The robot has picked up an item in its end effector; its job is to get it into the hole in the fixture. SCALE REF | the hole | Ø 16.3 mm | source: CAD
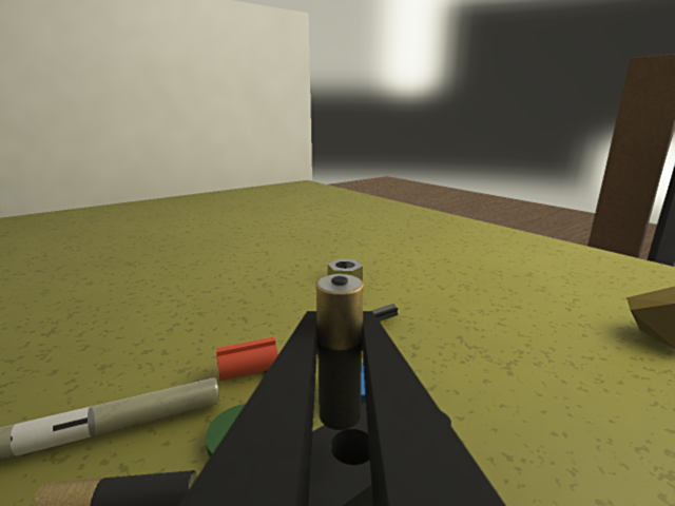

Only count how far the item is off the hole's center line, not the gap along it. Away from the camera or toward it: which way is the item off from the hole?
toward

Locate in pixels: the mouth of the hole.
[352, 446]

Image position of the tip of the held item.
[339, 415]

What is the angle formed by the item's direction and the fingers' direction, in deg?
94°

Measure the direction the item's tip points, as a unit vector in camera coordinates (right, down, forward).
[0.00, 0.94, 0.34]

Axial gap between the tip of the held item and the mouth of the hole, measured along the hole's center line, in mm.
14 mm

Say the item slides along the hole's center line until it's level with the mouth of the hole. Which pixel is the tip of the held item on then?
[339, 447]
